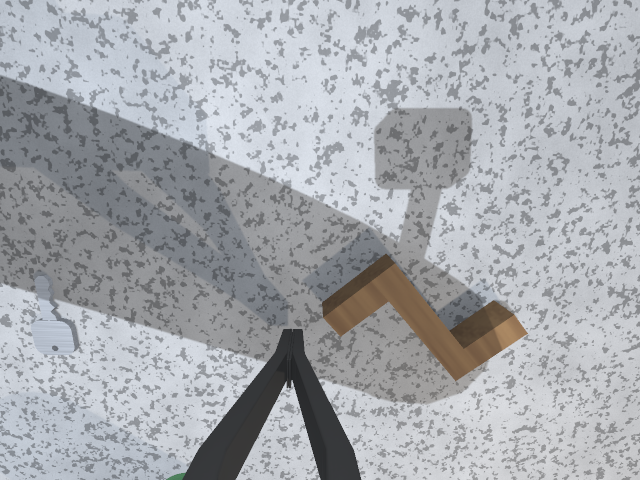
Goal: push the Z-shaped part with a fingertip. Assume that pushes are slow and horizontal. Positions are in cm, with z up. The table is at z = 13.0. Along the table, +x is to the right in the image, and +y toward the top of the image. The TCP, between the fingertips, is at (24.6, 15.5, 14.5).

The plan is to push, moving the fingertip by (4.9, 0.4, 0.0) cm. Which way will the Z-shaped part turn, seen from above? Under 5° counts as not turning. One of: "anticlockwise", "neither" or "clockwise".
neither
